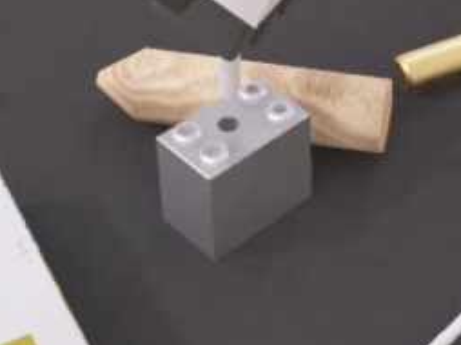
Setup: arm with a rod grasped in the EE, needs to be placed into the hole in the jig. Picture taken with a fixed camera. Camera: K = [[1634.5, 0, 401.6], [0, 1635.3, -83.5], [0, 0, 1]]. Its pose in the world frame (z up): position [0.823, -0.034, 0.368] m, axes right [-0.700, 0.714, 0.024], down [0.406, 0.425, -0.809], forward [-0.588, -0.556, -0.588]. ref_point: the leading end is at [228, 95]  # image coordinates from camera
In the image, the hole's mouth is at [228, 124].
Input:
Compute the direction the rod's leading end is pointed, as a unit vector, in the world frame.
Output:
[0.06, 0.00, -1.00]

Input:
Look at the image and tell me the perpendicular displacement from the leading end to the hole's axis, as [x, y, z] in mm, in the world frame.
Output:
[0.9, 0.3, 0.0]

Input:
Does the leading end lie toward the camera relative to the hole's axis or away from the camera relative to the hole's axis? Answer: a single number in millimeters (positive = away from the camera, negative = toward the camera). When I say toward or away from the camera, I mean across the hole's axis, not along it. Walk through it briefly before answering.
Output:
Leading end at [228, 95], hole at [228, 124]
Gap along the axis ≈ 8.7 mm
Pushed straight in, it lands at [230, 122]
Its miss has a component of 2.1 px away from the camera
Scale that way ≈ 2.85 px/mm
Offset = 2.1 / 2.85 = 0.7 mm
So: 0.7

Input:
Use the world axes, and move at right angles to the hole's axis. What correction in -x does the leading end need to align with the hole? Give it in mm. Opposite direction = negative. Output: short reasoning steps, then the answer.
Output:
Move right ≈ -0.5 mm, along [-0.78, 0.62, 0.00]
Move away from the camera ≈ -0.7 mm, along [-0.62, -0.78, 0.00]
x: -0.5 × -0.78 + -0.7 × -0.62 = 0.8 mm
So: -0.8

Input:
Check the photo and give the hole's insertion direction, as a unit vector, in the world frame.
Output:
[0.00, 0.00, -1.00]

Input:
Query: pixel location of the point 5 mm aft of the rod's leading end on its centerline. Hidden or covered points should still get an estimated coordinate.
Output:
[229, 78]

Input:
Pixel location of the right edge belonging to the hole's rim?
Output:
[239, 123]

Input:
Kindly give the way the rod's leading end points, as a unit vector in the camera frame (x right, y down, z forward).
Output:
[-0.07, 0.83, 0.55]

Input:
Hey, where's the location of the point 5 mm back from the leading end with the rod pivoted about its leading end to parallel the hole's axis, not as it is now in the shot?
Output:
[228, 79]
